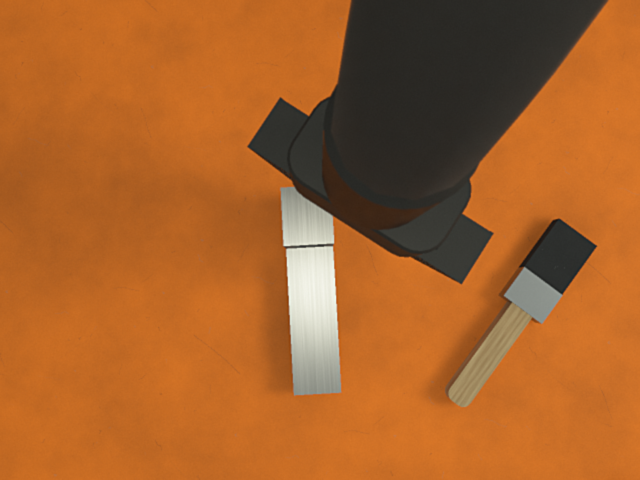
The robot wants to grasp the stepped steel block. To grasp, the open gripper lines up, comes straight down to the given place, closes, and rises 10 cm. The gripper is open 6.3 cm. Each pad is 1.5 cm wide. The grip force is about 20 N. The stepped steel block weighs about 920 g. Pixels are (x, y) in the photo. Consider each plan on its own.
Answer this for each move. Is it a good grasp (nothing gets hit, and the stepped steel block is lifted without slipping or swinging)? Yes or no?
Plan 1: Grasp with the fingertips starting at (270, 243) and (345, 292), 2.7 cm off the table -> No
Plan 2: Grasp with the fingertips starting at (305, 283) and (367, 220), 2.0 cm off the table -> No
